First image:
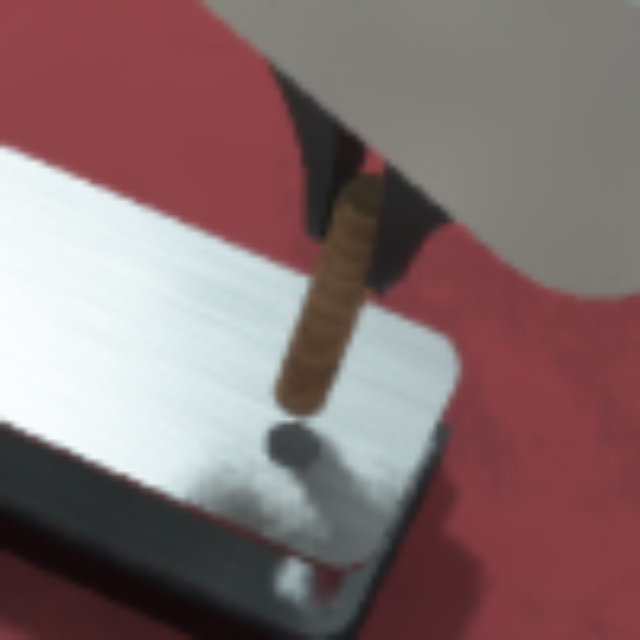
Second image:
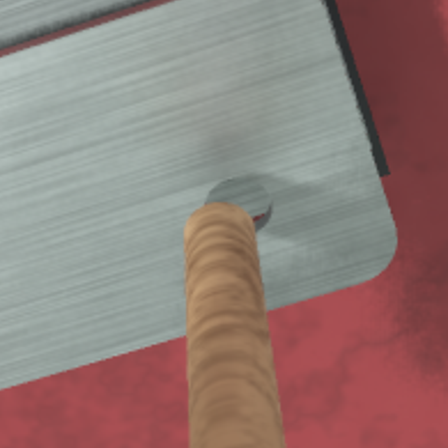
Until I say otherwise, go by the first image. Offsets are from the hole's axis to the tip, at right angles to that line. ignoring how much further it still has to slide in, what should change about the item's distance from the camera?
make it closer

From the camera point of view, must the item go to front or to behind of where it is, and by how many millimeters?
To front, 3.2 mm

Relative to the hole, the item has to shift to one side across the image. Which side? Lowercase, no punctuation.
right

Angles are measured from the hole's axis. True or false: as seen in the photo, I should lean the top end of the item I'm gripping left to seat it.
True
